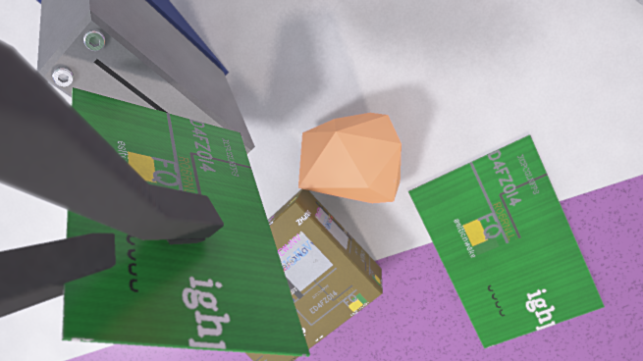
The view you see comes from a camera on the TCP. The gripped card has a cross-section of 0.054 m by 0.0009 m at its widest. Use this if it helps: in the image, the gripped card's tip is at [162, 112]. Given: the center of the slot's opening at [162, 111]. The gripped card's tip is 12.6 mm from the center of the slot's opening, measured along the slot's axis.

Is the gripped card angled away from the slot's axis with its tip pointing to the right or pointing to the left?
right
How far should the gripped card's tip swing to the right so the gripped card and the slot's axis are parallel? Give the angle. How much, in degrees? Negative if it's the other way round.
-2
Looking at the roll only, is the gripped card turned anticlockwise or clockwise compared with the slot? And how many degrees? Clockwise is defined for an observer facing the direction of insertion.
24 deg anticlockwise
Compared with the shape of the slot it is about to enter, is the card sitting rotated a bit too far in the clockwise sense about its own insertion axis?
No
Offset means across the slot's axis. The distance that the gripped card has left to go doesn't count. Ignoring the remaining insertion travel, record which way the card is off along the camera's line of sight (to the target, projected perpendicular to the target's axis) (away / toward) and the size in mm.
Toward, 7.6 mm
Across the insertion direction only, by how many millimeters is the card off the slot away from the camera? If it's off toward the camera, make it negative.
-7.6 mm
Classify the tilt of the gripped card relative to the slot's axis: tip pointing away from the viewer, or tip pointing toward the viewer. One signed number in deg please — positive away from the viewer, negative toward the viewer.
-1
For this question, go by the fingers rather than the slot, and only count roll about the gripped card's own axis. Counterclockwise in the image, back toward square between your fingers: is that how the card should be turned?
No
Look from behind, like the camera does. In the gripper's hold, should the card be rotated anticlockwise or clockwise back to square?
It should be rotated clockwise by 24 degrees.
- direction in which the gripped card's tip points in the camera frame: [-0.20, -0.73, 0.65]
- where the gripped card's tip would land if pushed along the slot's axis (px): [157, 91]
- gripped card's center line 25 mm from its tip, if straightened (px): [173, 160]
